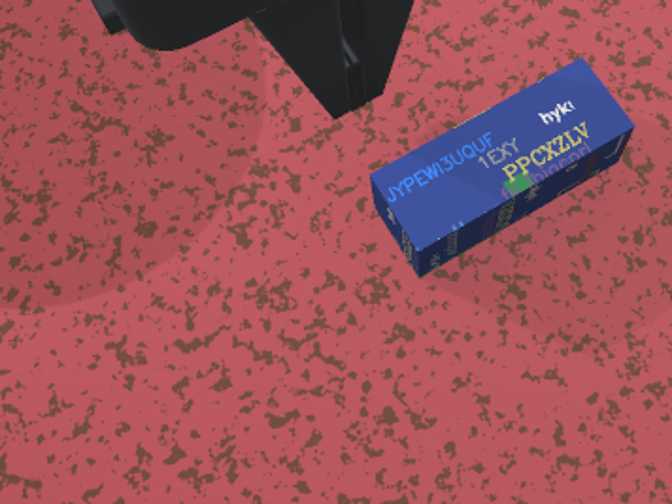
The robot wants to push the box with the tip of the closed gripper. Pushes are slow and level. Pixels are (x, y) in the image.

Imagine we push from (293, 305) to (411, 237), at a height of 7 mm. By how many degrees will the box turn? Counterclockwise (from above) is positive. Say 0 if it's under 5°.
0
